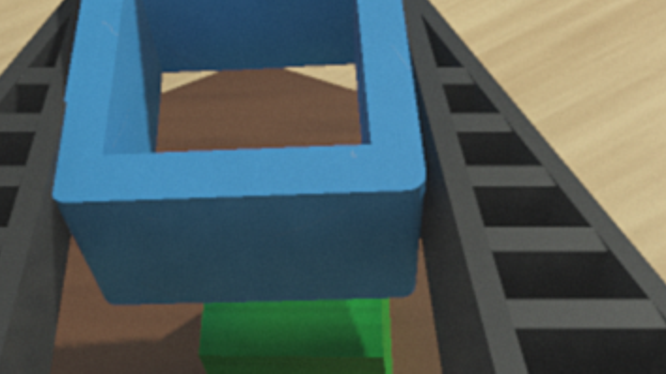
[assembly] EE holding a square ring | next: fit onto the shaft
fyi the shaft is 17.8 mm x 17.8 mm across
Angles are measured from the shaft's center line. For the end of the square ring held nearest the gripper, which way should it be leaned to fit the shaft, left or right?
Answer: left
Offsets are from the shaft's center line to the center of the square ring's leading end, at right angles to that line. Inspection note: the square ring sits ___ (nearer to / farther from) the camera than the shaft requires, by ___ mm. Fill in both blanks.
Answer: Farther from, 7.7 mm
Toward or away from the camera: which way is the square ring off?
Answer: Away from the camera
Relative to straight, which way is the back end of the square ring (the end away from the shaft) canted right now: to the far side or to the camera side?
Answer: Camera side
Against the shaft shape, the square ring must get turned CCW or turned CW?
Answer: CW
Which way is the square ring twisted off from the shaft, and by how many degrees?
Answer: Counterclockwise, 3.0°
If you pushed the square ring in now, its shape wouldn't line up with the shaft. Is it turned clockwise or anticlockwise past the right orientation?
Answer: It's turned anticlockwise past it.
